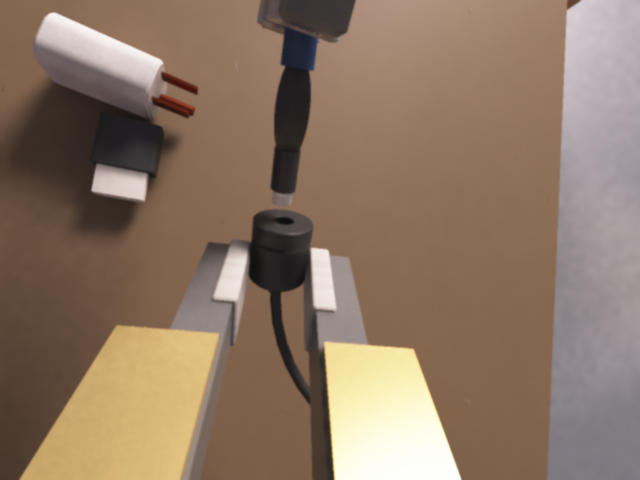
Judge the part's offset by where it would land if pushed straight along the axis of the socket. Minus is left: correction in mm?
1.6 mm

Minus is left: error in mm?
-1.6 mm
